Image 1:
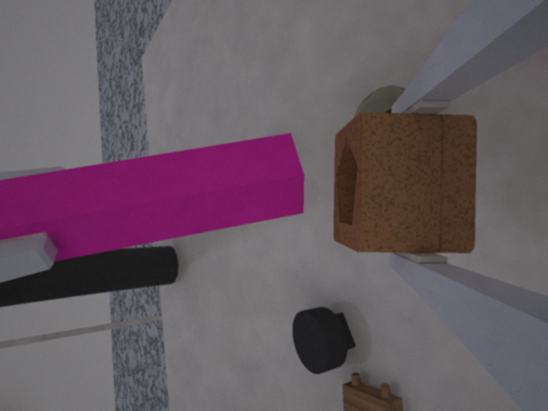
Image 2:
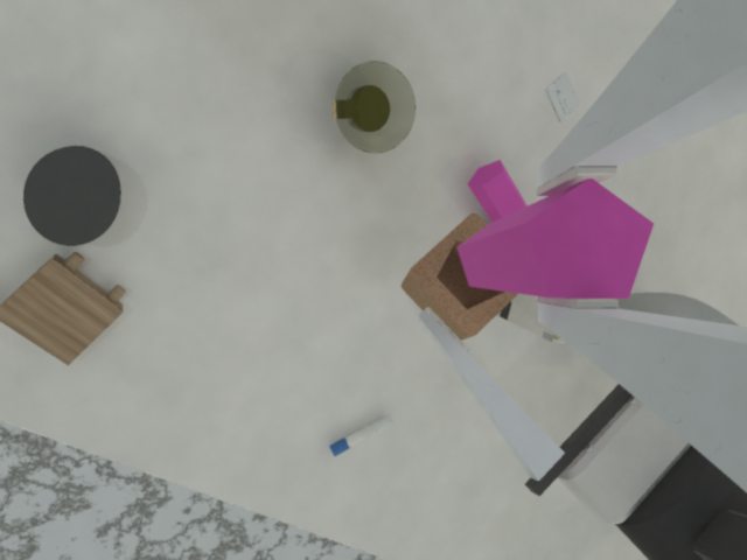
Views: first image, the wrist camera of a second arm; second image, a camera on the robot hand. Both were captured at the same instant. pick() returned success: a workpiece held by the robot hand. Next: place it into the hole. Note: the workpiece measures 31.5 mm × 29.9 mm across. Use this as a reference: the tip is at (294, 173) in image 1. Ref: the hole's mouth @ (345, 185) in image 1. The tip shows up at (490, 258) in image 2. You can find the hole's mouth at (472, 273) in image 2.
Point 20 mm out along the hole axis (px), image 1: (296, 184)
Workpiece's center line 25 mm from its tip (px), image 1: (232, 184)
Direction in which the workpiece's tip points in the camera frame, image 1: [0.97, -0.18, 0.14]
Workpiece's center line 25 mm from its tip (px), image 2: (502, 256)
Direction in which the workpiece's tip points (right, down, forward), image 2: [0.02, -0.01, 1.00]
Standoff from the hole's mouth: 20.7 mm
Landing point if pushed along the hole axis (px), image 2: (478, 267)
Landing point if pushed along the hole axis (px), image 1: (345, 174)

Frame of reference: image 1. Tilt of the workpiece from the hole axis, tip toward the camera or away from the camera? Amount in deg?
Away, 6°

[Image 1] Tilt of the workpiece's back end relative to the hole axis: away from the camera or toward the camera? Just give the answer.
Toward

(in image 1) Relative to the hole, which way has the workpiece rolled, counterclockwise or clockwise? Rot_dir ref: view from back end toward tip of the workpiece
Clockwise
